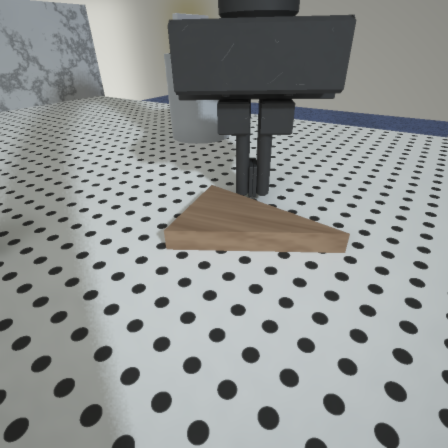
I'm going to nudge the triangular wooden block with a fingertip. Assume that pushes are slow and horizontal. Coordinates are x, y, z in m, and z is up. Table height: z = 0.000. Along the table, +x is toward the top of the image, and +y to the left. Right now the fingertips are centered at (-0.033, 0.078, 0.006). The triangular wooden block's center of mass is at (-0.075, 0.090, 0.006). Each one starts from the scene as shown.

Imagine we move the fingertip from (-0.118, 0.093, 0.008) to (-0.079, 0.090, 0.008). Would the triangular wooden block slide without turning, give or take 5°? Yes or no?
Yes

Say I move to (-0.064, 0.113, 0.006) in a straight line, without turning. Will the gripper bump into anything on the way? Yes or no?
Yes

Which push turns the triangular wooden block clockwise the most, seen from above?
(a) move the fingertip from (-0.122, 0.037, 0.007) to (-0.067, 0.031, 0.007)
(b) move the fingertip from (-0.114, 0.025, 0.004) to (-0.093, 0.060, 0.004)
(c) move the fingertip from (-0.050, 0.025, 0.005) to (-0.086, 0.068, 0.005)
(c)
